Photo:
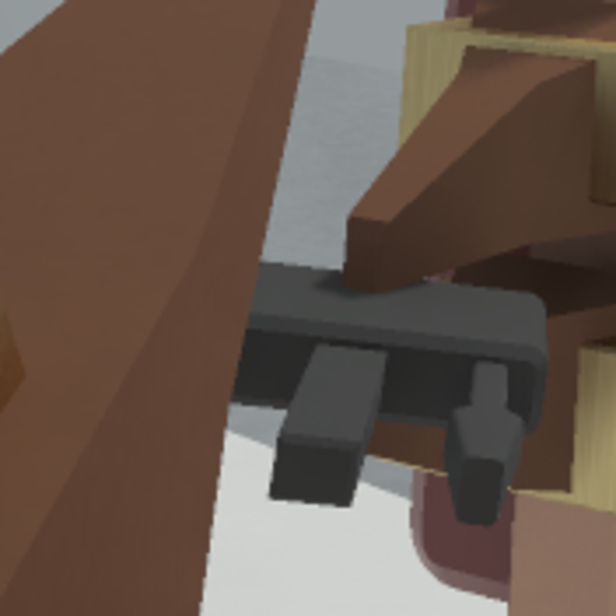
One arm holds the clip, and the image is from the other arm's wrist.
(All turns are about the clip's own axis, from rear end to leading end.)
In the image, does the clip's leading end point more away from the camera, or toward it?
Toward
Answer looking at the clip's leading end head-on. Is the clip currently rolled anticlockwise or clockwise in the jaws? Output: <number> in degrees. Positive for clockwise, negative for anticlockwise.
5
